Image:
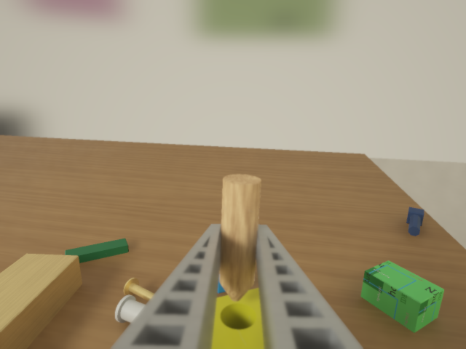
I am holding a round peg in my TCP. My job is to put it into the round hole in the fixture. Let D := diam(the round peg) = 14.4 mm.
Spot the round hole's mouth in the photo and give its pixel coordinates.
(238, 315)
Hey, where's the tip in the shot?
(235, 298)
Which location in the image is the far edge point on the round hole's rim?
(238, 303)
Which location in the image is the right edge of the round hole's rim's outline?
(256, 316)
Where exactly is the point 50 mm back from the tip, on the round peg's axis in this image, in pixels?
(241, 184)
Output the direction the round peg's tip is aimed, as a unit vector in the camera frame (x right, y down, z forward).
[-0.04, 0.97, 0.26]
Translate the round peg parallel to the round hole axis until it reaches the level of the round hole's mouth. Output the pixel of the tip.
(235, 305)
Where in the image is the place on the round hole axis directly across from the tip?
(238, 307)
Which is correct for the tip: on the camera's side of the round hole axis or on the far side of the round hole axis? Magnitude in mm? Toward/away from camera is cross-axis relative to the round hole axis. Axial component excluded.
far side, 6 mm
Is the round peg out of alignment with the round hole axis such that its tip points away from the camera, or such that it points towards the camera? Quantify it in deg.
towards, 1.2°
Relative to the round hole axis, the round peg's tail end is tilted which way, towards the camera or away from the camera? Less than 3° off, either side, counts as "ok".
ok
